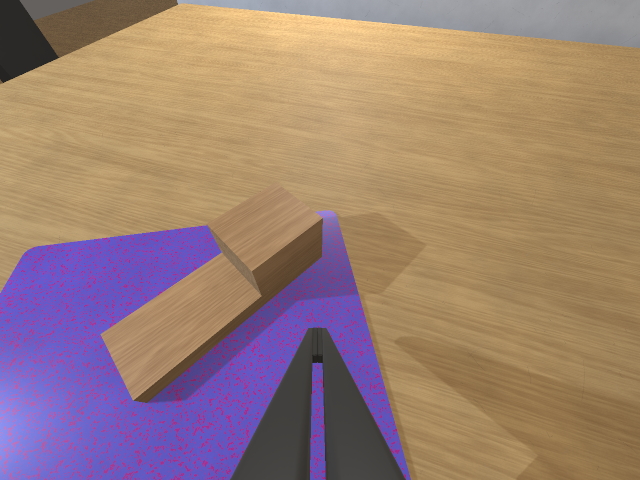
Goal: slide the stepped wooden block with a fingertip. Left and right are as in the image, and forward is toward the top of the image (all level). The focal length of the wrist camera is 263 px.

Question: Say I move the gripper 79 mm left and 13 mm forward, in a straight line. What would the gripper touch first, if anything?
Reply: Nothing
